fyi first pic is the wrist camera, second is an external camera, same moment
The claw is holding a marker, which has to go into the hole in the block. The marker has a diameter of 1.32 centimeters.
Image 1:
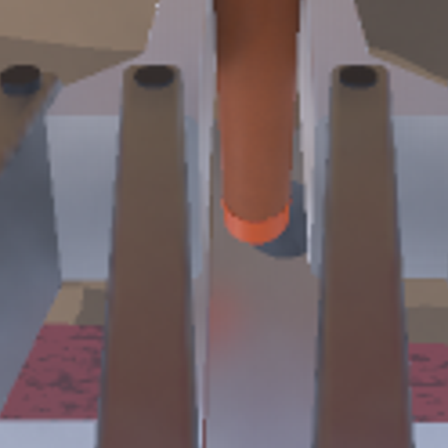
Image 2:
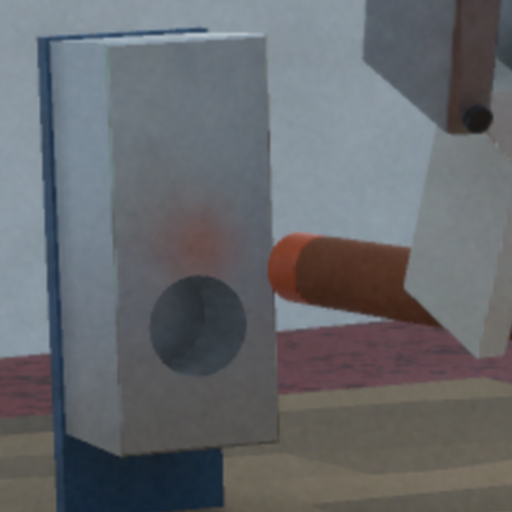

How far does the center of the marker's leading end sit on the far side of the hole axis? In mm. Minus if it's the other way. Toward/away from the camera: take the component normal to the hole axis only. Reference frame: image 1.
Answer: -15.7

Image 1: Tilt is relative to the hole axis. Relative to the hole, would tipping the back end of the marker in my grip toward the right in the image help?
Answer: Yes

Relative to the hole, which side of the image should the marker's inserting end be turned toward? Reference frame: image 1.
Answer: Left
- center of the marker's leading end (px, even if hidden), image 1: (256, 215)
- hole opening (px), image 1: (281, 217)
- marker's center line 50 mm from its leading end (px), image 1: (256, 75)
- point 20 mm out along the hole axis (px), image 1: (299, 175)
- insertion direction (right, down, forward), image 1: [-0.20, 0.59, 0.78]
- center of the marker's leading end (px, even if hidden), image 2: (295, 266)
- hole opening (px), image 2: (198, 326)
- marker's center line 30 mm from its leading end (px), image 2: (383, 280)
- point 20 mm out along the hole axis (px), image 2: (234, 336)
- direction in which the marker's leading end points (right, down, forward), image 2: [-0.38, -0.11, 0.92]
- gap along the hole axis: 25.8 mm
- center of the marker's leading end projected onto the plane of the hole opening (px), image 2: (245, 256)
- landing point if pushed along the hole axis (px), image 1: (236, 267)

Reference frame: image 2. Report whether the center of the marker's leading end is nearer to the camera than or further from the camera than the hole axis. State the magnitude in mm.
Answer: further, 6.0 mm
